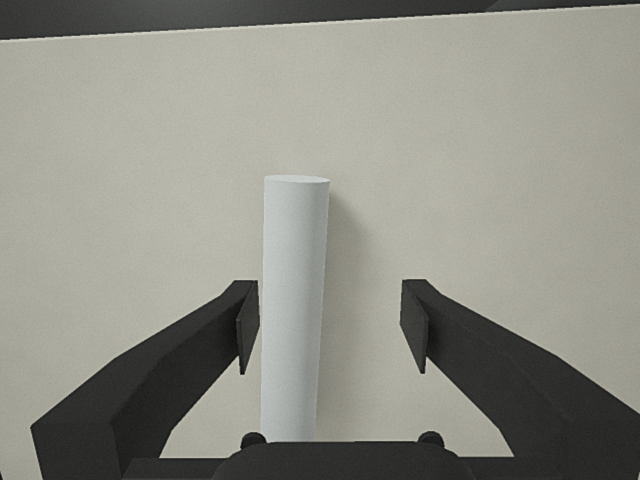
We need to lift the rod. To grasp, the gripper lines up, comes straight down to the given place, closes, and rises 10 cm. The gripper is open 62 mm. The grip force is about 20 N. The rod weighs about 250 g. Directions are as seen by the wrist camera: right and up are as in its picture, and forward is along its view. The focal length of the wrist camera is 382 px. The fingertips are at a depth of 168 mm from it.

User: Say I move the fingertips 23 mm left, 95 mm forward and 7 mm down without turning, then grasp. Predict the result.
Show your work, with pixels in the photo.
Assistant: Open fingertips: (247, 290) and (337, 289)
Their height above the table: 22 mm
Way in: clear.
The fingers overlap it by 20 mm from their tips.
Width at the pads: 42 mm
Once gripped, the pads press on it about 5° from head-on.
Weight: about 250 g
Center of mass: (291, 322), 25 mm horizontally from the middle of where it's gripped
The pads can hold that.
Answer: It's held firmly, and lifts cleanly.

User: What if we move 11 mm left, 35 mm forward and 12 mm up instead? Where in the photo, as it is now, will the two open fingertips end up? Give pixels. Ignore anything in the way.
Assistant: (248, 269) and (365, 268)

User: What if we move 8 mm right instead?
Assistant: (278, 303) and (419, 302)
